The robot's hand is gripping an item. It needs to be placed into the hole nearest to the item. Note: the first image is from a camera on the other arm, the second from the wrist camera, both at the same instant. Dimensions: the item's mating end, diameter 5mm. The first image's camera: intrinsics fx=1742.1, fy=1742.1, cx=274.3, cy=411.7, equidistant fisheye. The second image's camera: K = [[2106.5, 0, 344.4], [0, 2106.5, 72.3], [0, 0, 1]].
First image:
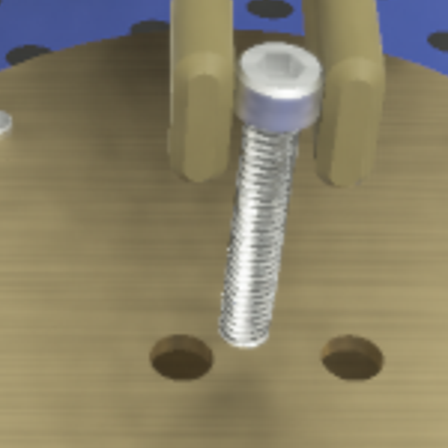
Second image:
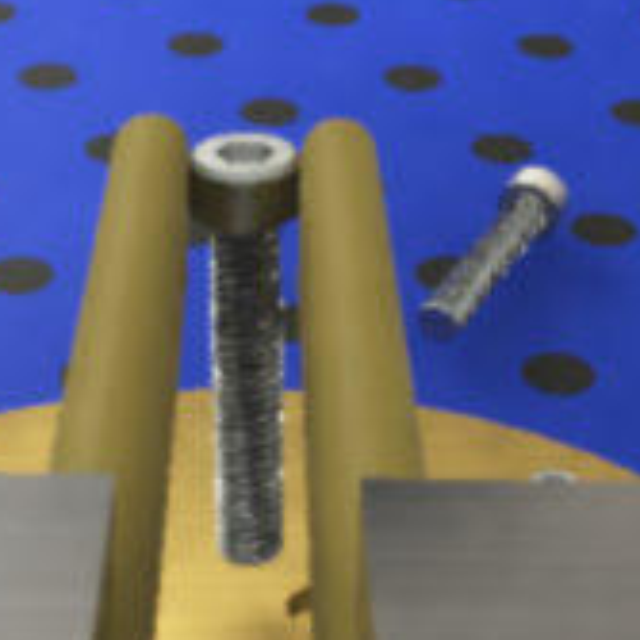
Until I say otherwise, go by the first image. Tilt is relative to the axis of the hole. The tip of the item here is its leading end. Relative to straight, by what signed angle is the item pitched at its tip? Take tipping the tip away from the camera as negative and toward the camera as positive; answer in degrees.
+2°
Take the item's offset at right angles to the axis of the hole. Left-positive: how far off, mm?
-6 mm
